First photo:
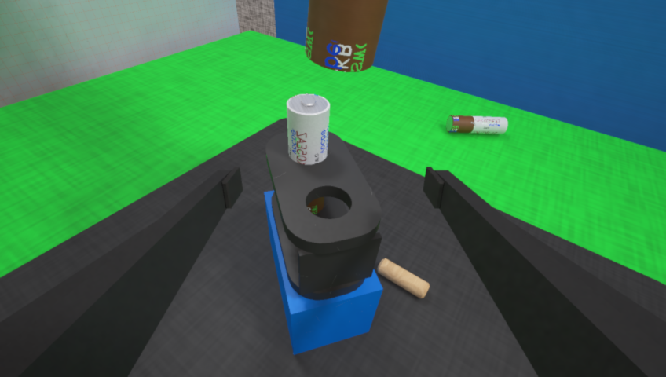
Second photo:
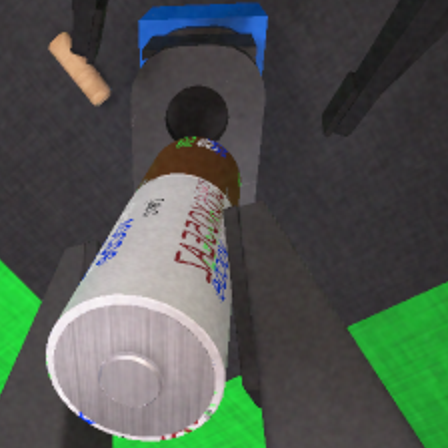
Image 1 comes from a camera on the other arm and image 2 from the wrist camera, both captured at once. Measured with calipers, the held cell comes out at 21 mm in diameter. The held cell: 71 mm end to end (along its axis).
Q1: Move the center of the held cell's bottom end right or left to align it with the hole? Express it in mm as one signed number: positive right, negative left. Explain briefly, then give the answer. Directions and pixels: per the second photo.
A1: Tip at [194, 182], hole at [196, 118]
Gap along the axis ≈ 66.9 mm
Pushed straight in, it lands at [201, 107]
Its miss has a component of 3.6 px right
Scale that way ≈ 2.96 px/mm
Offset = 3.6 / 2.96 = 1.2 mm
=> -1.2
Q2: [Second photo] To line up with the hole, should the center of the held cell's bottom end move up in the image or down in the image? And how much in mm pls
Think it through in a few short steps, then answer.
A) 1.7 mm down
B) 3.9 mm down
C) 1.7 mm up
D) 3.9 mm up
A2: Tip at [194, 182], hole at [196, 118]
Gap along the axis ≈ 66.9 mm
Pushed straight in, it lands at [201, 107]
Its miss has a component of 11.9 px up in the image
Scale that way ≈ 3.03 px/mm
Offset = 11.9 / 3.03 = 3.9 mm
=> B
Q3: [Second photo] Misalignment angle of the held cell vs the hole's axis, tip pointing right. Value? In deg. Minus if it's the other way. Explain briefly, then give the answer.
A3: Tip at [194, 182]
50 mm back along its center line: [159, 289]
If it were straight, that would be at [181, 310]
The difference has a component of 23.8 px left
At about 6.75 px/mm, that's 23.8 / 6.75 = 3.5 mm
Its rear end leans asin(3.5 / 50) = 4° that way, so its tip points right
=> 4
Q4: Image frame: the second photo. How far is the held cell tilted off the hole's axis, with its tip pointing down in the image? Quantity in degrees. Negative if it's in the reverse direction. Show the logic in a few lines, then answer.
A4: Tip at [194, 182]
50 mm back along its center line: [159, 289]
If it were straight, that would be at [181, 310]
The difference has a component of 18.1 px up in the image
At about 5.52 px/mm, that's 18.1 / 5.52 = 3.3 mm
Its rear end leans asin(3.3 / 50) = 4° that way, so its tip points down in the image
=> 4
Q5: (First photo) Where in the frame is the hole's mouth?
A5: [328, 201]
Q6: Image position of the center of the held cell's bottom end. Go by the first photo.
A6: [339, 57]
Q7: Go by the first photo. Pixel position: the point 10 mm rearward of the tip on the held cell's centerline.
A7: [344, 21]
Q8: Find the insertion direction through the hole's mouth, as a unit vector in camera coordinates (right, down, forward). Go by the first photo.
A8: [-0.06, 0.73, 0.68]
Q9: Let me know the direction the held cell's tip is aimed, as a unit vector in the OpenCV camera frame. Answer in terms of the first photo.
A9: [-0.14, 0.69, 0.71]
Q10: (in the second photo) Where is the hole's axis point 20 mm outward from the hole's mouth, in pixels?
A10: [194, 136]
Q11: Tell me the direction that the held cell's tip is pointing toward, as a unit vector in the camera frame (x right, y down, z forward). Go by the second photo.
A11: [0.22, -0.49, 0.84]
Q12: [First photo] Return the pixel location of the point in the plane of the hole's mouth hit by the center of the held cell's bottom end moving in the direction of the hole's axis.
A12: [328, 207]
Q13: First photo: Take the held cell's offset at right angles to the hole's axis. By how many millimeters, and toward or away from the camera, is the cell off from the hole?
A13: 4.1 mm toward the camera.
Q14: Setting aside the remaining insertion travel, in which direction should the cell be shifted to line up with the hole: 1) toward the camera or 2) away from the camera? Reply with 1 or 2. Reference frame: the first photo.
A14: 2
